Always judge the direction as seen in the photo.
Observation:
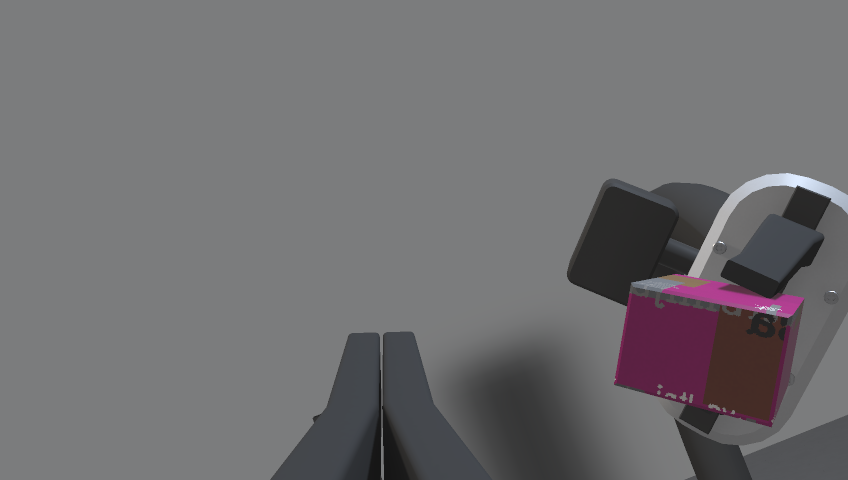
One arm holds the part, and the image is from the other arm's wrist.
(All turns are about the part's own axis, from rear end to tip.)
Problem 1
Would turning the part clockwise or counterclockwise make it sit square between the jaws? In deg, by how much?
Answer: Clockwise, 15°
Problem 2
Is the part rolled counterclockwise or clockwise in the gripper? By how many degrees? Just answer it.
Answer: Counterclockwise, 15°
